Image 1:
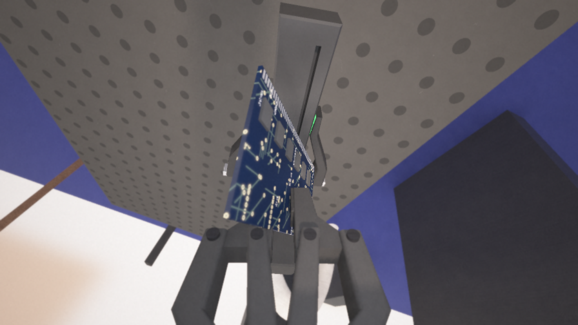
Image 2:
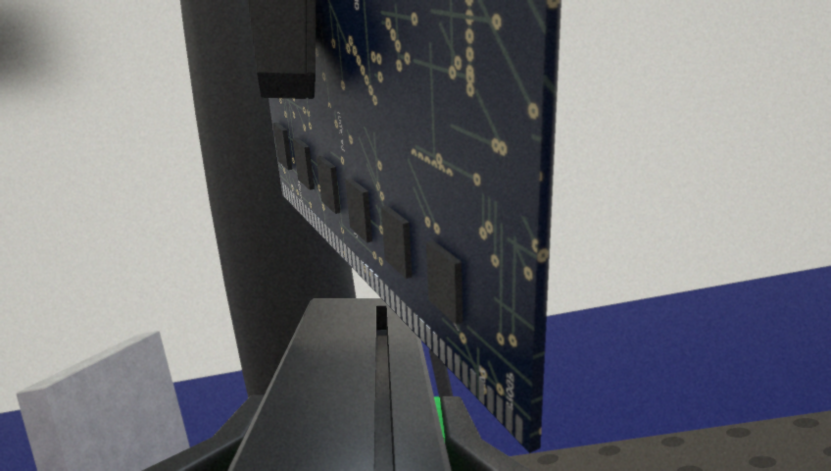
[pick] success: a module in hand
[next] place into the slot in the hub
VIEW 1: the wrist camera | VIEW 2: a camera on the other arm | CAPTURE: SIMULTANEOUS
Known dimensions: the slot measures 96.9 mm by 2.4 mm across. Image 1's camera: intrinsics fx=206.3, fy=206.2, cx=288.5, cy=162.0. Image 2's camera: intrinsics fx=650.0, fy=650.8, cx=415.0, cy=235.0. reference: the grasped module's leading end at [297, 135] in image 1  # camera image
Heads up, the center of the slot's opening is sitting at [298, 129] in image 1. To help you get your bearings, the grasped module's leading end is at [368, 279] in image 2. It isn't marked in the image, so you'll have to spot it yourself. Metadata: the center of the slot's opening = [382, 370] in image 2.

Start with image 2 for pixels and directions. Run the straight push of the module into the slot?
No. Swing the module's back end 4 degrees to the right and 18 degrees further from the camera, pivoting on its leading end. Turn it 24 degrees clockwise, as seen from its back end. Shift the module 2.6 mm to the right and 7.8 mm nearer to the camera. Then push it straight in.

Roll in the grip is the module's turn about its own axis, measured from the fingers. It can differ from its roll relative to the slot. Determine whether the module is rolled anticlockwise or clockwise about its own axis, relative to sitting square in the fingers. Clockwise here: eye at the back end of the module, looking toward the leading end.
anticlockwise
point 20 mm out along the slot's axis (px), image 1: [299, 154]
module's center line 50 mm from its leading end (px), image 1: [285, 232]
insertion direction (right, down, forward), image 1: [0.01, -0.78, 0.63]
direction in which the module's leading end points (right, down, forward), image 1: [0.12, -0.93, 0.36]
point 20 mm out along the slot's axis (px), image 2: [383, 252]
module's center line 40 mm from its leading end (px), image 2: [347, 46]
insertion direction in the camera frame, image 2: [-0.01, 0.99, 0.12]
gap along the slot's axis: 13.9 mm
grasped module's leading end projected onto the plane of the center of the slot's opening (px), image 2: [368, 356]
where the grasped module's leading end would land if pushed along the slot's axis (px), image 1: [296, 119]
